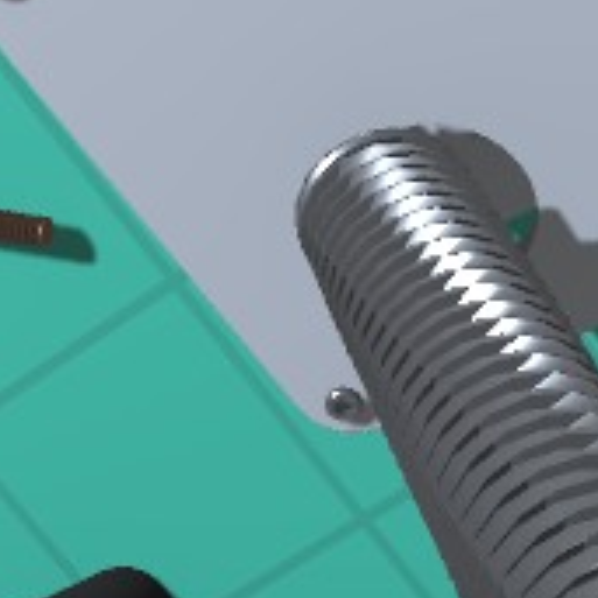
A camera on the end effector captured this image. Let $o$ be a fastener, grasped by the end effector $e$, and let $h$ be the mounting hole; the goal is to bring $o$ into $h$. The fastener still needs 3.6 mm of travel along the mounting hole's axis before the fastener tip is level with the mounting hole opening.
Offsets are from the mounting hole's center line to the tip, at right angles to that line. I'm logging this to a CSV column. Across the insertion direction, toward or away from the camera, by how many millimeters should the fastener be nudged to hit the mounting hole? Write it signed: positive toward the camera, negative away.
-0.8
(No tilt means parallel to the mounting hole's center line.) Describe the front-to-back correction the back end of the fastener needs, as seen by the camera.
Leaning away from the camera
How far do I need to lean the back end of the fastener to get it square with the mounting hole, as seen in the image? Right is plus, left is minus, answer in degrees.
-21°
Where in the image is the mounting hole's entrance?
(440, 210)
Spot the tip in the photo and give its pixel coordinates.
(384, 207)
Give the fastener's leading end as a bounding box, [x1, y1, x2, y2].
[300, 131, 465, 281]
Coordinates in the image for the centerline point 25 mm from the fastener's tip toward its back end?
(446, 319)
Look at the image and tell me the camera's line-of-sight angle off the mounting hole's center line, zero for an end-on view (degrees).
31
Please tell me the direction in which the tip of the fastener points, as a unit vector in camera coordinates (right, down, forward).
[-0.41, -0.45, 0.80]
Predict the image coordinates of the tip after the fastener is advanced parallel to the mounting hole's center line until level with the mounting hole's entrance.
(389, 190)
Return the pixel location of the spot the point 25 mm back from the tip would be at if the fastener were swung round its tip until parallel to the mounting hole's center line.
(345, 337)
